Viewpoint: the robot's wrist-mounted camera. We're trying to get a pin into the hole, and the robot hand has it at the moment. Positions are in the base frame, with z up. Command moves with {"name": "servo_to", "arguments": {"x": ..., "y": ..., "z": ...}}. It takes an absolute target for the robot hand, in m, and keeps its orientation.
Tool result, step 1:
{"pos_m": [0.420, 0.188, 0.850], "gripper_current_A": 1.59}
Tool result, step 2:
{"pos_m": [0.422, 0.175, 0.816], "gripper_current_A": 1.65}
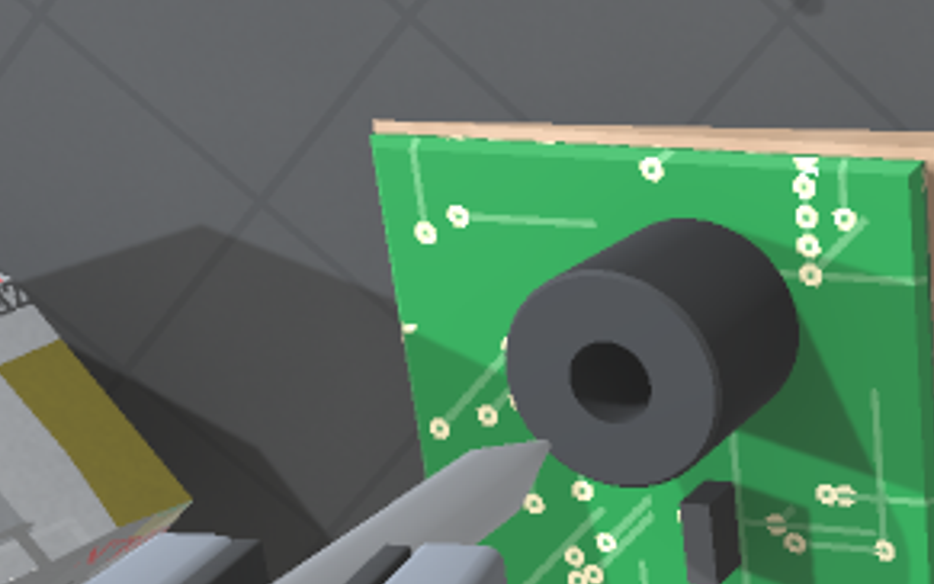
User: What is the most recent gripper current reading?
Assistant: 1.65 A
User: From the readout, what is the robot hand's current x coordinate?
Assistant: 0.422
